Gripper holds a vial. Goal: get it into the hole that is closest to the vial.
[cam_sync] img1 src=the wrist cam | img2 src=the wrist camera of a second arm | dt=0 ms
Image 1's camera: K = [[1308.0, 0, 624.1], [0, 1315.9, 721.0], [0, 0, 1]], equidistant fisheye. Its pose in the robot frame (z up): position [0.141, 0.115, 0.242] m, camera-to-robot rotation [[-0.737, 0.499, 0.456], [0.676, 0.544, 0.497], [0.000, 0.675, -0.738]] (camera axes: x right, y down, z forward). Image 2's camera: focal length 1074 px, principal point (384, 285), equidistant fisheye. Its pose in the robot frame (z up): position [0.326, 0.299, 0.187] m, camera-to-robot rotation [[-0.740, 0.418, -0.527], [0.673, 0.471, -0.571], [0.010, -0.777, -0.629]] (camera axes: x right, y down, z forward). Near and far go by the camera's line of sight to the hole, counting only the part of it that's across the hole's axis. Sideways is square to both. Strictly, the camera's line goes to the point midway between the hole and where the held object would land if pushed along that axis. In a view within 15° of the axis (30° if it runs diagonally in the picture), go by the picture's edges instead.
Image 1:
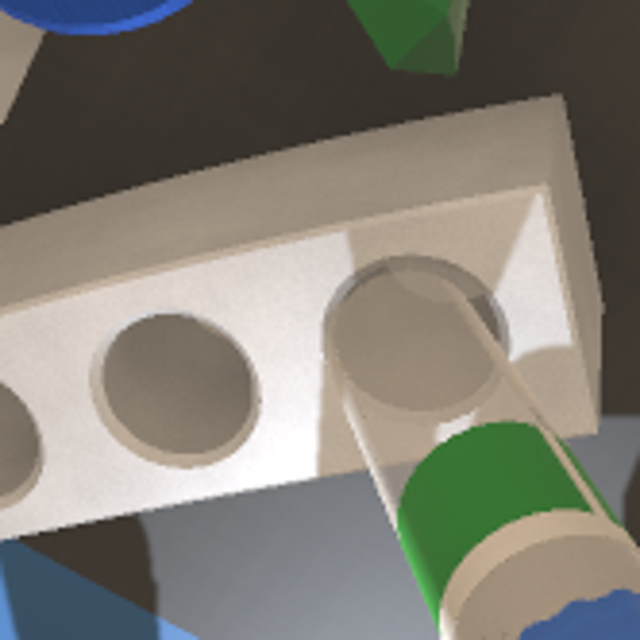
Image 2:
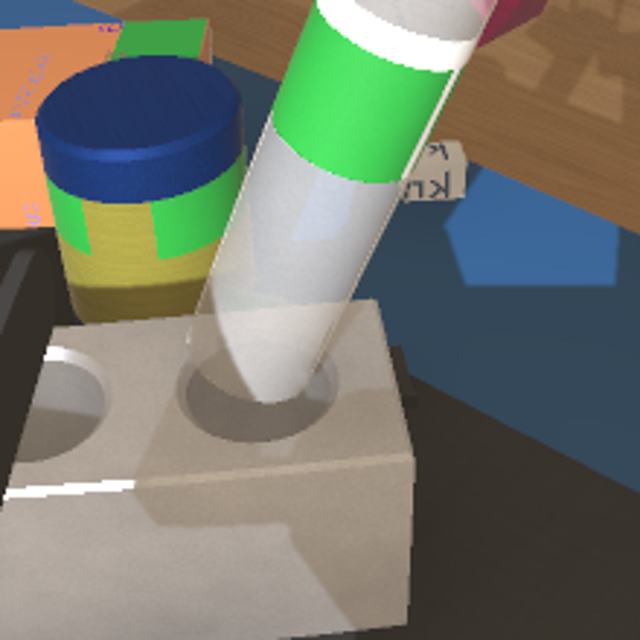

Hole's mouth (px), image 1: (414, 342)
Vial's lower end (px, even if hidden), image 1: (400, 340)
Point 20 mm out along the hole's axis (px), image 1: (398, 396)
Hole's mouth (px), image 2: (257, 382)
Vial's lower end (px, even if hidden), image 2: (248, 355)
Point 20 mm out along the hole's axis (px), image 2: (250, 308)
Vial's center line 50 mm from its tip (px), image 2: (331, 166)
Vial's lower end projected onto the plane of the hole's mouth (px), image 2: (250, 372)
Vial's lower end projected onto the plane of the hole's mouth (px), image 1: (404, 328)
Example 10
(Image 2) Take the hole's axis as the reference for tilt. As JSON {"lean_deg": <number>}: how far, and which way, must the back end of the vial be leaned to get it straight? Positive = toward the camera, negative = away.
{"lean_deg": -4.0}
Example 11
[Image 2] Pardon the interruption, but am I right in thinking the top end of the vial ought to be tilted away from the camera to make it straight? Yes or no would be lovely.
Yes
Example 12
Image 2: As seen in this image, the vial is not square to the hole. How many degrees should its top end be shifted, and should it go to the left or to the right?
20.7 degrees, to the left
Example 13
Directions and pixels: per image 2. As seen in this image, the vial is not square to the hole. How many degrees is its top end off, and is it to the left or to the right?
20.7 degrees, to the right
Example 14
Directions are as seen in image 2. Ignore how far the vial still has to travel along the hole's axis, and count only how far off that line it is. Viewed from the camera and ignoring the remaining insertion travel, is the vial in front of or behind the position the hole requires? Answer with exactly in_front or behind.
behind
